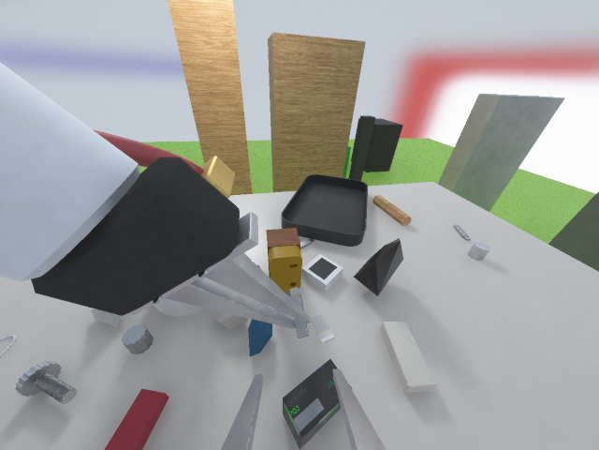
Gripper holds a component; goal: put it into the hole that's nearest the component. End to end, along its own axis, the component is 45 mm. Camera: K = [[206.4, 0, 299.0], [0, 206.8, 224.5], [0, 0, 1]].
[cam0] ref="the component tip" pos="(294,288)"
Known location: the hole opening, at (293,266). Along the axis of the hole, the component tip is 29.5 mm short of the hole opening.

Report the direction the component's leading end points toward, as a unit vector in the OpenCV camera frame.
[-0.20, -0.81, 0.55]

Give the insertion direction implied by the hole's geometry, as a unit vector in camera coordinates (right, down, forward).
[-0.17, -0.57, 0.80]

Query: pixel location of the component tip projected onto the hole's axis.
(297,287)

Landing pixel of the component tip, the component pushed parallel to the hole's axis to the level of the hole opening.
(290,266)

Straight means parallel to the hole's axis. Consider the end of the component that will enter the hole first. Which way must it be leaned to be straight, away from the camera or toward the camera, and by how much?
Away from the camera, 20°

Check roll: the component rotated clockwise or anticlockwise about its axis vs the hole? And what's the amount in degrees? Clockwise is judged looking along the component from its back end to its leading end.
Hard to tell from this view: probably between 17° anticlockwise and 62° anticlockwise. I'd look again from closer, or from another side.

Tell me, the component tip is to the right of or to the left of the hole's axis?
Left

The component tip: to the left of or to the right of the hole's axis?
Left
